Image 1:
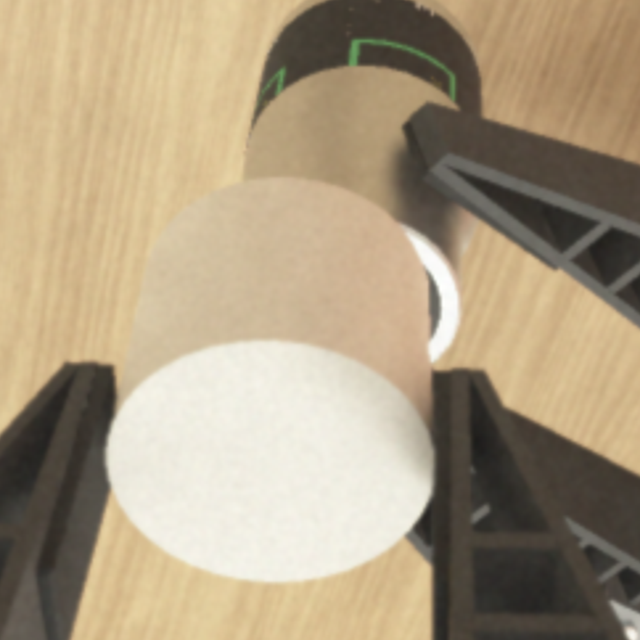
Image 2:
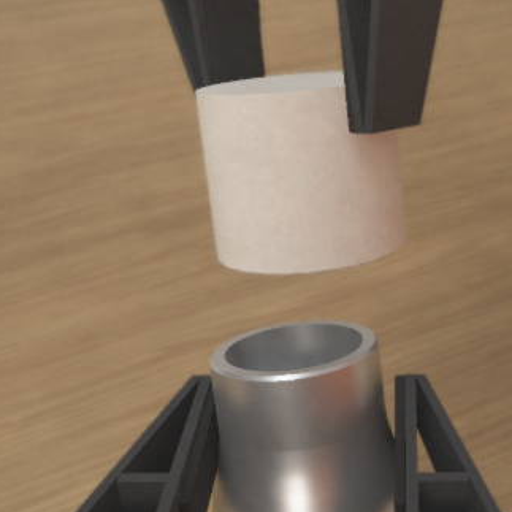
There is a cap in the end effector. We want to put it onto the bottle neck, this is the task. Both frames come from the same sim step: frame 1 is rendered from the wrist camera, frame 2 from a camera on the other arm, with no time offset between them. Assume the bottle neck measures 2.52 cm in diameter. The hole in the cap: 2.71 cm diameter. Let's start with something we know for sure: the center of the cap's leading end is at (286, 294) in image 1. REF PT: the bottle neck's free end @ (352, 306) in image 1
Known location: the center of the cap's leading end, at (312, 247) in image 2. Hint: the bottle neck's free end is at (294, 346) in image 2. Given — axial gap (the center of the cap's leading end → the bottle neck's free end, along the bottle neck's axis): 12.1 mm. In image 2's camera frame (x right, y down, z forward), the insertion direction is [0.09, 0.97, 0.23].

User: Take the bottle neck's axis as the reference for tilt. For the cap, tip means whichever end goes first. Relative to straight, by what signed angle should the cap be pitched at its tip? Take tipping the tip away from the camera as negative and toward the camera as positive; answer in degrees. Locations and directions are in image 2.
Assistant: +2°
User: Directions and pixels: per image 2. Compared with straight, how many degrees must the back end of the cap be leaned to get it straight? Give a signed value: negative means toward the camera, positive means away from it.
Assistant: +2°
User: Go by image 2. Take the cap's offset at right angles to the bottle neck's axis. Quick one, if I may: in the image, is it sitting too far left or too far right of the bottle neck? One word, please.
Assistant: right
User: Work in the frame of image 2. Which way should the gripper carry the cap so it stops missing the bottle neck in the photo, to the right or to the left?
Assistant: It should carry it to the left.
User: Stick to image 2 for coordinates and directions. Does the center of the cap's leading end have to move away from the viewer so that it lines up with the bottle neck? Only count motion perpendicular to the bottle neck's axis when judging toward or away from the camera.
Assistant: no
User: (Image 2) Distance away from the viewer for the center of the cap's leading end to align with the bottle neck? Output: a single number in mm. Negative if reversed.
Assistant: -11.4
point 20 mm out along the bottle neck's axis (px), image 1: (342, 423)
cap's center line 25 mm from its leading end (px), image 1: (272, 461)
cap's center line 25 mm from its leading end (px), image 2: (295, 87)
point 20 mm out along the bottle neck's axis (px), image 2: (278, 214)
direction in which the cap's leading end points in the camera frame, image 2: [0.08, 0.96, 0.26]
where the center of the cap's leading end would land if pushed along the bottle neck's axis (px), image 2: (321, 319)
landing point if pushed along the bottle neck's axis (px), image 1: (296, 229)
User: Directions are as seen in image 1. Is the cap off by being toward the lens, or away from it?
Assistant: Toward the lens, 9.9 mm.
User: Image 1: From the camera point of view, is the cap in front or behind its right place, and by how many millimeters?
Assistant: In front, 9.9 mm
